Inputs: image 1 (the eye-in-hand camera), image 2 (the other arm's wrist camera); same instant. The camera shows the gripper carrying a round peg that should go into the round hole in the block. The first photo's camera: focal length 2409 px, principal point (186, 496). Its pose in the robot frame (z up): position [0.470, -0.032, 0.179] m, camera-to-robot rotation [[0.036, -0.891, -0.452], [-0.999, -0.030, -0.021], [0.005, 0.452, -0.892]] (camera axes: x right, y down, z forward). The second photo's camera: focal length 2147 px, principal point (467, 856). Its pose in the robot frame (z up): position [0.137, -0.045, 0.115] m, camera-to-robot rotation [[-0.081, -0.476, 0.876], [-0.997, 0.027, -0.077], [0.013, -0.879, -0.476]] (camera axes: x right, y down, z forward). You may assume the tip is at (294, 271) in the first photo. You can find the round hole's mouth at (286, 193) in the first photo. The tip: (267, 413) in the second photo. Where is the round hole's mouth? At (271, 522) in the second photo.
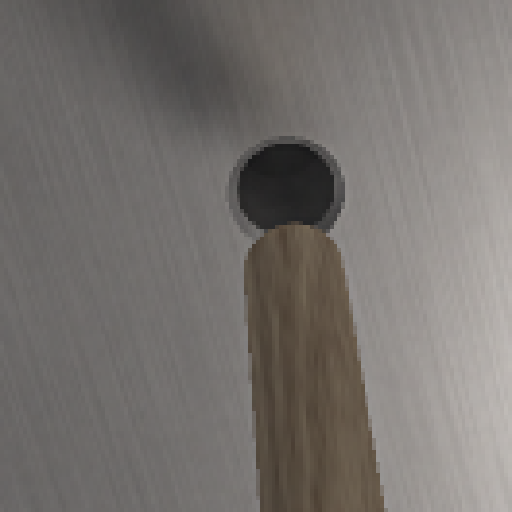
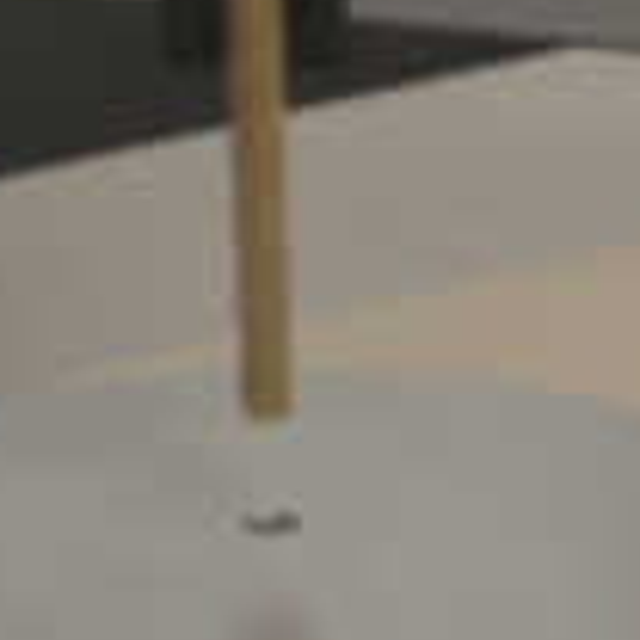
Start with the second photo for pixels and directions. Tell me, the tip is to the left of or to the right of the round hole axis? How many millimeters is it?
0 mm
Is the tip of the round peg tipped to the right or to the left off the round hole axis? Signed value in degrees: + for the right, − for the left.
0
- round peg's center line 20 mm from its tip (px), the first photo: (308, 398)
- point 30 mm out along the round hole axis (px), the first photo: (307, 363)
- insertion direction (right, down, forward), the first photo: [-0.01, -0.45, 0.89]
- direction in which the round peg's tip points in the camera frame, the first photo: [0.00, -0.45, 0.89]
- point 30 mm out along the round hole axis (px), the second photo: (264, 297)
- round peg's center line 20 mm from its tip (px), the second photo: (262, 258)
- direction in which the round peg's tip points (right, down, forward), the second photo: [-0.01, 0.88, 0.48]
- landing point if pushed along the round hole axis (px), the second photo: (270, 522)
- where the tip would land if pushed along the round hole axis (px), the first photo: (284, 193)
